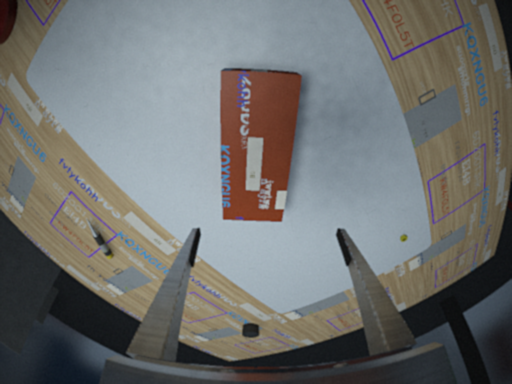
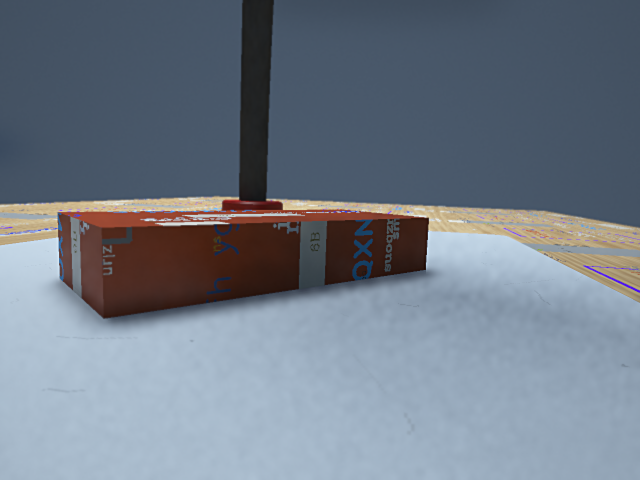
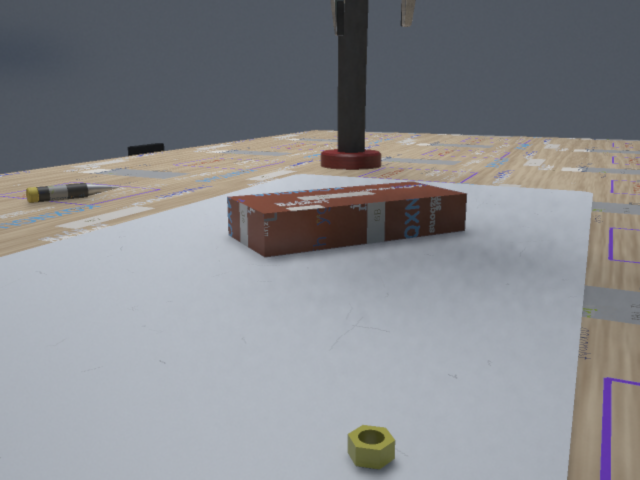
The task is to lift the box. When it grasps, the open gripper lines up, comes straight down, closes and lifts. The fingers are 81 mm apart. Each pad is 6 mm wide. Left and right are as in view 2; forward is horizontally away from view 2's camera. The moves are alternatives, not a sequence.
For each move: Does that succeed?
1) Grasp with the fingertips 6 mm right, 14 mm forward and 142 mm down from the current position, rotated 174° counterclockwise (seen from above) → Yes.
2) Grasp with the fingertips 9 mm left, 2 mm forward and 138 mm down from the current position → Yes.
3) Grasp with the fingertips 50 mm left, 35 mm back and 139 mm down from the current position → Yes.
